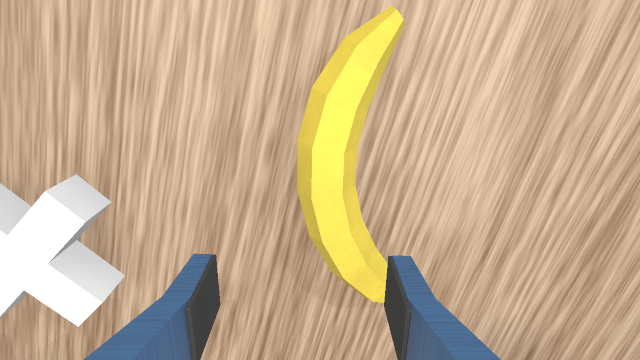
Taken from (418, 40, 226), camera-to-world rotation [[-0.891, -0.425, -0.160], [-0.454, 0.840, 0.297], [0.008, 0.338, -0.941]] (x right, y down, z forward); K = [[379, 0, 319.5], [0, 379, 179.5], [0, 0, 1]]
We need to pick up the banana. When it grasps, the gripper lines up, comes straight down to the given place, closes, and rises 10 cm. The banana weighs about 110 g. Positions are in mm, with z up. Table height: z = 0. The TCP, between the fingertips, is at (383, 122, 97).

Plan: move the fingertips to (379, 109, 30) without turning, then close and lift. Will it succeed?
No
